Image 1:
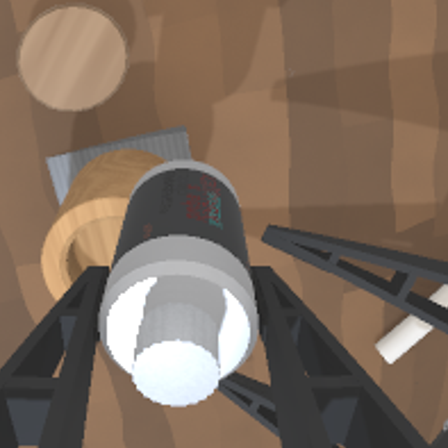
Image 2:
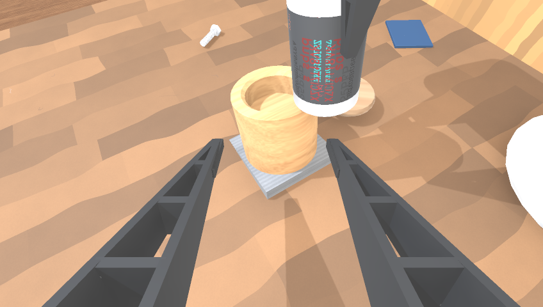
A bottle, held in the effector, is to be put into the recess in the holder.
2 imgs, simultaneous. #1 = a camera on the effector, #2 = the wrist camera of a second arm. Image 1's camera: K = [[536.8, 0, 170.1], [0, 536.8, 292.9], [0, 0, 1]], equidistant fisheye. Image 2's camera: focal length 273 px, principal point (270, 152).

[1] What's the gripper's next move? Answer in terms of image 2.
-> Shift the bottle 28 mm left and 12 mm away from the camera. Then guide it straight in.
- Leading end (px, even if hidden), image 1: (184, 209)
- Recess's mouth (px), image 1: (117, 269)
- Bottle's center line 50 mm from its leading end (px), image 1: (179, 302)
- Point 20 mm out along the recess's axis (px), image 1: (110, 304)
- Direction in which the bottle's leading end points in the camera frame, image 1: [0.04, -0.55, 0.83]
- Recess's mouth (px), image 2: (273, 89)
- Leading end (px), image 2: (325, 98)
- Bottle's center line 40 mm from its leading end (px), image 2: (327, 24)
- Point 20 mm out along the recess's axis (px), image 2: (269, 58)
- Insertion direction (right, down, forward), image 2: [0.11, 0.65, 0.75]
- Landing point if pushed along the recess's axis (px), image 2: (325, 99)
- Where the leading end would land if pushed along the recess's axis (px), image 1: (184, 209)

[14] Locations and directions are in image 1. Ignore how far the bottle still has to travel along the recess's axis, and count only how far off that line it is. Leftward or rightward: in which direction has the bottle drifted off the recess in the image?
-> Rightward

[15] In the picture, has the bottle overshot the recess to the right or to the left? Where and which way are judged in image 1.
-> It has overshot to the right.
